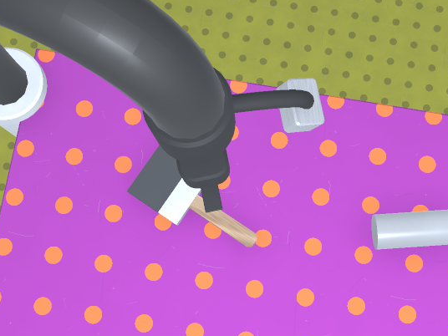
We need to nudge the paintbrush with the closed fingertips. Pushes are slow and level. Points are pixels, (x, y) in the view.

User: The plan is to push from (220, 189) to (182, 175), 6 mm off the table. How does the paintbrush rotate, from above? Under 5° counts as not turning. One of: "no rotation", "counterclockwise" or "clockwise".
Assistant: counterclockwise
